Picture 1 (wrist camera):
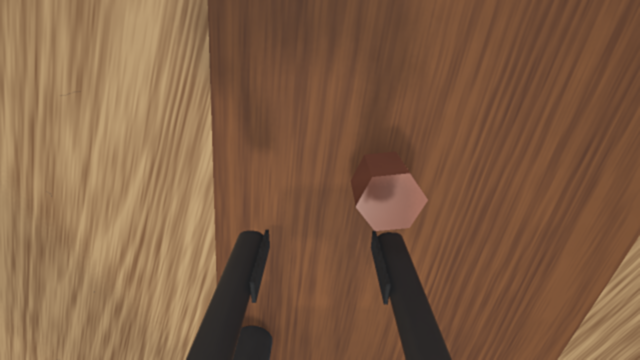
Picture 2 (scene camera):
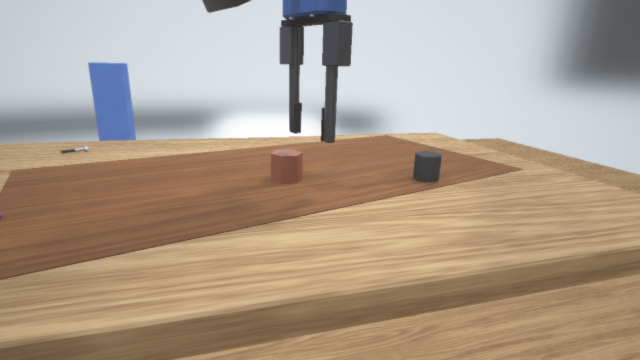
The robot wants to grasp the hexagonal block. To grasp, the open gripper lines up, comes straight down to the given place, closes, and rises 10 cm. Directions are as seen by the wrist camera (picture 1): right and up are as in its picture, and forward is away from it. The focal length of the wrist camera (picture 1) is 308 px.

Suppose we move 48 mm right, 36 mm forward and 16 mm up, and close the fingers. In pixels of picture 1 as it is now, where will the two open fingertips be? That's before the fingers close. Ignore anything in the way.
(361, 198) and (443, 199)

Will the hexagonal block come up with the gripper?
No.
